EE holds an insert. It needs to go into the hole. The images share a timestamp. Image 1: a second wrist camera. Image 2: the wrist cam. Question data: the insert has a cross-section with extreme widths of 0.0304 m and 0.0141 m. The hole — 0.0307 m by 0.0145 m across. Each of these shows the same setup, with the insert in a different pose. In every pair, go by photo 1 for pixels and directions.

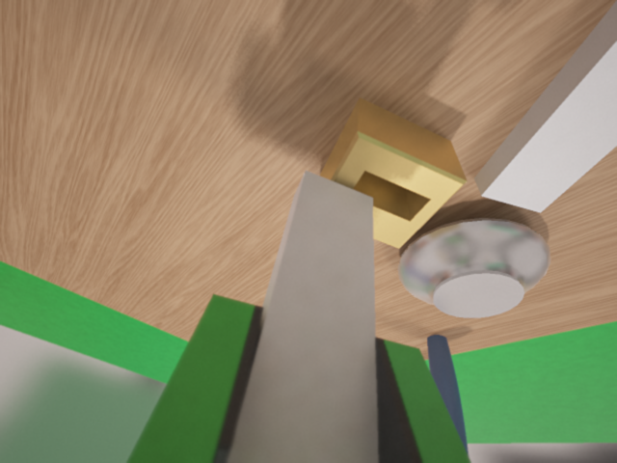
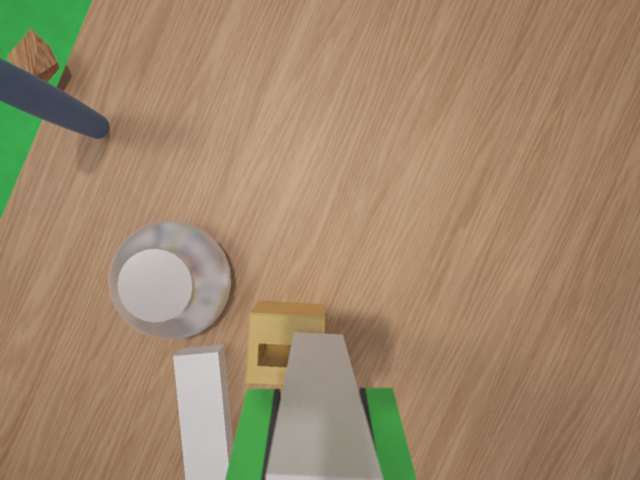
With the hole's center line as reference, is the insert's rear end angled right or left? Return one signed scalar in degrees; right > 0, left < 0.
0
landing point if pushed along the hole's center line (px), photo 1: (333, 194)
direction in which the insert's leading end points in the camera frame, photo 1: [0.14, -0.71, 0.69]
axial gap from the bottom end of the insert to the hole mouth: 1.7 mm

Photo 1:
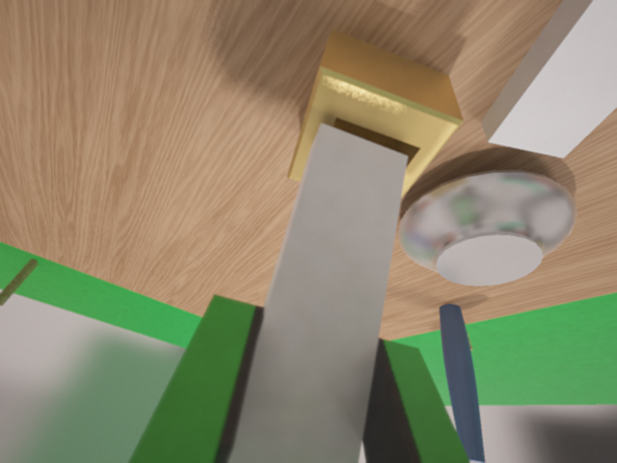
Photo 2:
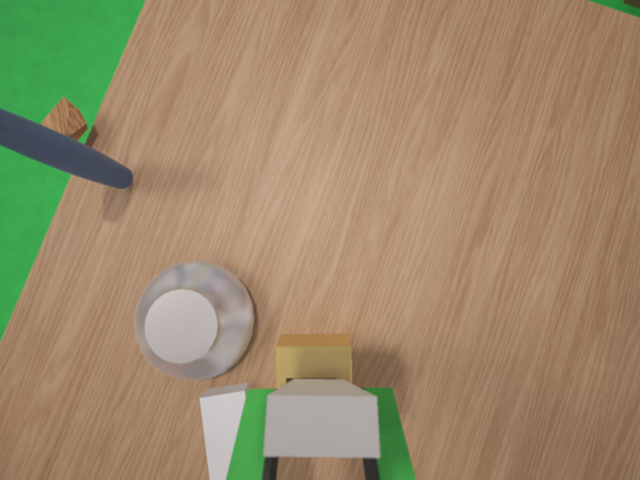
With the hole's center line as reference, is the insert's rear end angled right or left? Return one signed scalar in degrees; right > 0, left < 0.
-7
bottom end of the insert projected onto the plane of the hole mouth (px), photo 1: (357, 146)
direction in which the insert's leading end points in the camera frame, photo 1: [0.25, -0.91, 0.33]
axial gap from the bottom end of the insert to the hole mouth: 3.3 mm
